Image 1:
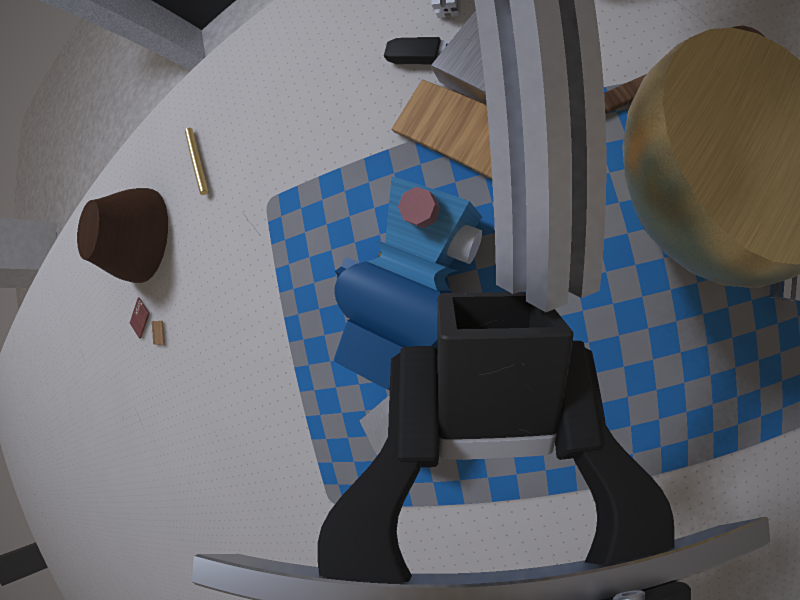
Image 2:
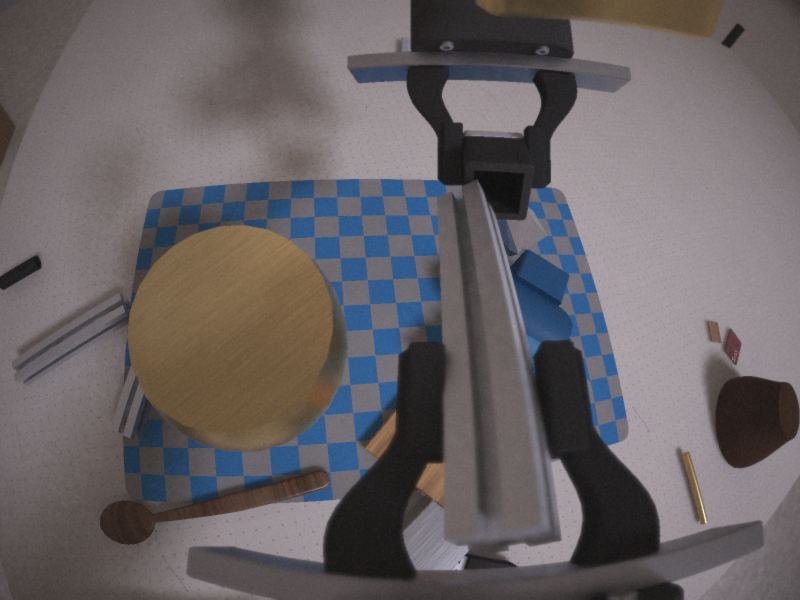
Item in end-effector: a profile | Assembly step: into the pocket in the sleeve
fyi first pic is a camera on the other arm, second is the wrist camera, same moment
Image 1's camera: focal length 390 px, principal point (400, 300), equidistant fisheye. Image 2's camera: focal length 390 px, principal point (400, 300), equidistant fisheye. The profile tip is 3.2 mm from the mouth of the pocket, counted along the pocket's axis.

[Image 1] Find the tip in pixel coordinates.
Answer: (547, 287)
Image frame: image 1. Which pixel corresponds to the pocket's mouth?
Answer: (498, 310)
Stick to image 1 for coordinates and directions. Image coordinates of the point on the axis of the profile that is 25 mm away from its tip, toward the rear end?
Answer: (548, 160)
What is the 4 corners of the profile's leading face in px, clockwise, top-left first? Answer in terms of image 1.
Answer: (496, 284), (549, 268), (599, 290), (545, 312)
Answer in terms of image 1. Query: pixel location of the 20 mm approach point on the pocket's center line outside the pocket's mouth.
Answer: (501, 203)
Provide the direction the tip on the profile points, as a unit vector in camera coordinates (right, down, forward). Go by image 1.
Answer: [0.11, 0.90, 0.42]
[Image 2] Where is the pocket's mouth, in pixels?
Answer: (497, 192)
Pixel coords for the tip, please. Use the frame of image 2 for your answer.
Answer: (466, 206)
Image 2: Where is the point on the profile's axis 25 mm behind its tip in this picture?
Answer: (473, 247)
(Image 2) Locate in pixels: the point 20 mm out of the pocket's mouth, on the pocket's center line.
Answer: (502, 228)
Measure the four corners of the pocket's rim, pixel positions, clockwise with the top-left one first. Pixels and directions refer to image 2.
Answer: (473, 170), (524, 173), (518, 213), (471, 211)
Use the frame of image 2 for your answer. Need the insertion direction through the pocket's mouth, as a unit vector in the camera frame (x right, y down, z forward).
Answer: [0.11, -0.75, 0.65]
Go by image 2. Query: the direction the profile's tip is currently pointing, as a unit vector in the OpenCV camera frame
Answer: [0.06, -0.67, 0.74]
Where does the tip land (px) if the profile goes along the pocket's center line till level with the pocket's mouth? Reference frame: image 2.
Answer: (466, 201)
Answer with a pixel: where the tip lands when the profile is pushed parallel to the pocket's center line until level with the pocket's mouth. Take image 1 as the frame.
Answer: (546, 302)
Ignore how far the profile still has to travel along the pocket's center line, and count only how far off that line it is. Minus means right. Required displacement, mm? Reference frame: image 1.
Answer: 9.3 mm
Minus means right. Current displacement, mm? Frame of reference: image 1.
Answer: -9.3 mm
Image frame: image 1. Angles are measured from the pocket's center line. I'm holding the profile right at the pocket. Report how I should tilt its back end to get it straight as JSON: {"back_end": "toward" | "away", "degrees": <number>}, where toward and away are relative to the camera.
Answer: {"back_end": "away", "degrees": 7}
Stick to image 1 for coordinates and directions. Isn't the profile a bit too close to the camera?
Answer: No
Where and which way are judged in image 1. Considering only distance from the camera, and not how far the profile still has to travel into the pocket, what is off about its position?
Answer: It is too far from the camera
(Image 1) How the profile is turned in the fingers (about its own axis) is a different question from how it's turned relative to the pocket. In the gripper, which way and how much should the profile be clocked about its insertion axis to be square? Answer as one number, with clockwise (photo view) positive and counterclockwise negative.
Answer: 28°
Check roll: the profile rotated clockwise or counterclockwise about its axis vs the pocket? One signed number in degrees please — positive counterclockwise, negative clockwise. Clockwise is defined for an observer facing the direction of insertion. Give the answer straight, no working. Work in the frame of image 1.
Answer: +28
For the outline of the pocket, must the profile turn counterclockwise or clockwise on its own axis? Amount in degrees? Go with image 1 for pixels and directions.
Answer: 28° clockwise
